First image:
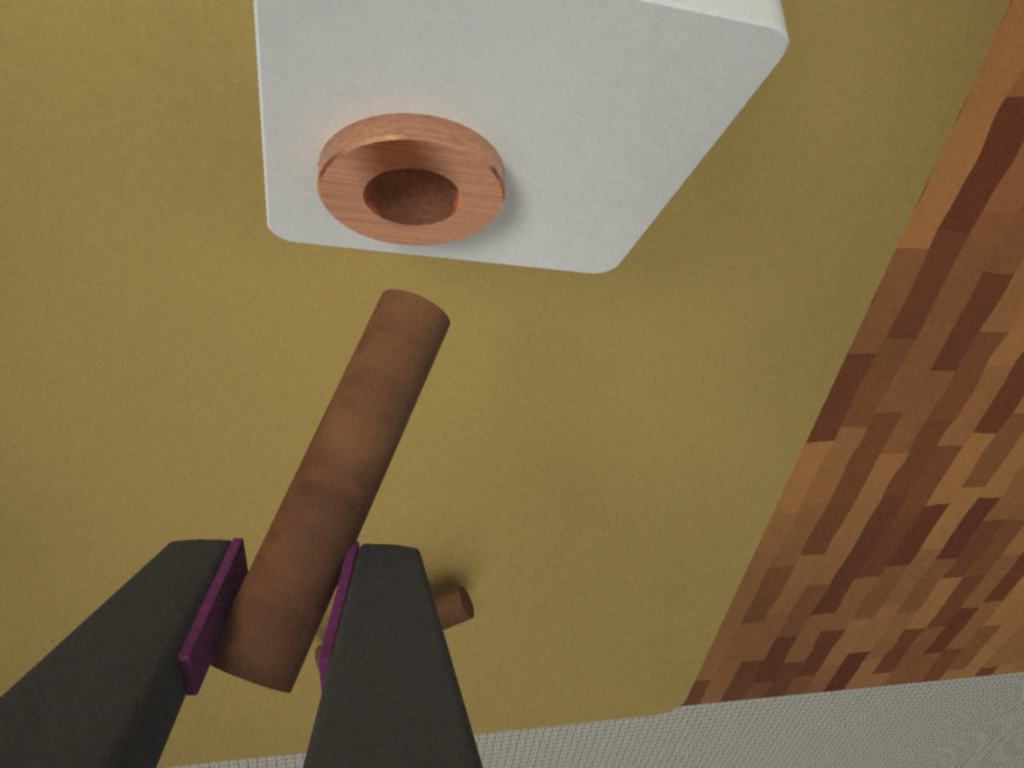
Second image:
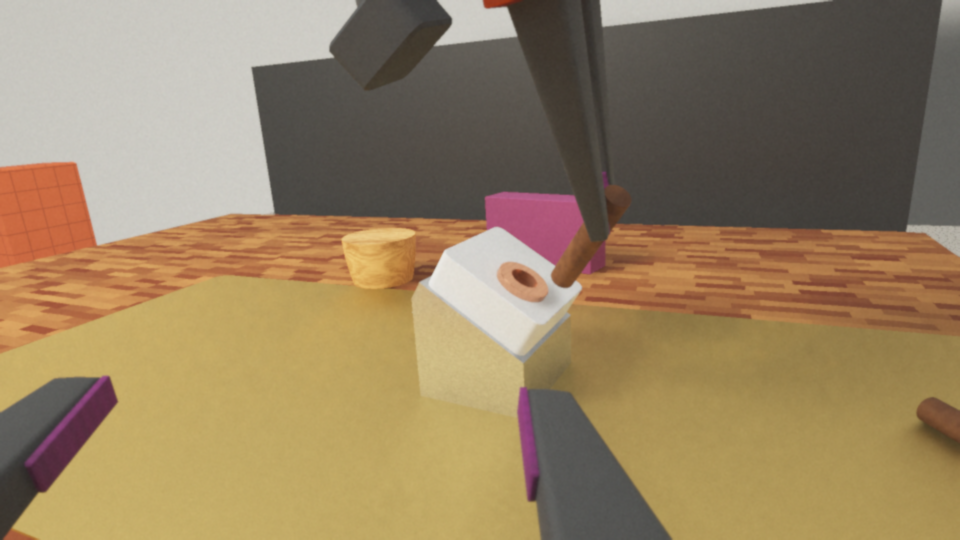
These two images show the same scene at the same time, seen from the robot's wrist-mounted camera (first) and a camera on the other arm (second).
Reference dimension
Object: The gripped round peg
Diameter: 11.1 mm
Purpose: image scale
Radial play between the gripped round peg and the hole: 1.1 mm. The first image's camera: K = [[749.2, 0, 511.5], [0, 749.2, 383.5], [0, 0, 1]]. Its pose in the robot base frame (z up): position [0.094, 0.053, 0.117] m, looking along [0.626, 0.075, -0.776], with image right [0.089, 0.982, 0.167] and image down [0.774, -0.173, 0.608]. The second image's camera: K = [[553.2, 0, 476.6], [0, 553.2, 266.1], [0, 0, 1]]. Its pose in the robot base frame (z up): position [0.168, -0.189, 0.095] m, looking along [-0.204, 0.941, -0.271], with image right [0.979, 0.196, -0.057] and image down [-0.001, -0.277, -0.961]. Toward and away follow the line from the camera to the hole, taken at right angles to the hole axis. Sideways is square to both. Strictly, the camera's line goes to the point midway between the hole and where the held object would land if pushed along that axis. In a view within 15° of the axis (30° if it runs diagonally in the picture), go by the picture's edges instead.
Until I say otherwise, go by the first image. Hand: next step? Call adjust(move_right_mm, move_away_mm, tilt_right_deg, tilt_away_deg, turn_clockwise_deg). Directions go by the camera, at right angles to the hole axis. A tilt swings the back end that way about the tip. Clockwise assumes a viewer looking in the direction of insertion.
adjust(-0.6, -14.3, 22, -1, 0)
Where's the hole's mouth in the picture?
(412,198)
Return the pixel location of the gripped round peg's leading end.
(415,310)
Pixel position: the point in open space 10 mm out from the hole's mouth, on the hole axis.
(411,263)
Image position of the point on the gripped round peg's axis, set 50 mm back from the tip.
(263,644)
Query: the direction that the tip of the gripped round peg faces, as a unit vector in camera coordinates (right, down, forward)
[0.33, -0.87, 0.36]
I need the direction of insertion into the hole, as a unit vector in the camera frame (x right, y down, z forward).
[-0.03, -0.94, 0.35]
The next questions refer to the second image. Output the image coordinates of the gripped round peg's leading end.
(562,278)
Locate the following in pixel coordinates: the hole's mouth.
(524,278)
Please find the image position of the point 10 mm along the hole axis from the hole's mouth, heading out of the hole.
(534,261)
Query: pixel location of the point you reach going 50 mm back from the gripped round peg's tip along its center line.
(613,202)
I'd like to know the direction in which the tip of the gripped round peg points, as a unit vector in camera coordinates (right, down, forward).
[-0.27, 0.58, 0.77]
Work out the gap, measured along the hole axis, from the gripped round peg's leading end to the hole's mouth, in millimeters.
9.8 mm
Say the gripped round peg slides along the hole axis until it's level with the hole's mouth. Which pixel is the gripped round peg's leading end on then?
(551,294)
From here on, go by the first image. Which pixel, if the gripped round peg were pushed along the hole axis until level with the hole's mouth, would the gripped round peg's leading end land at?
(416,253)
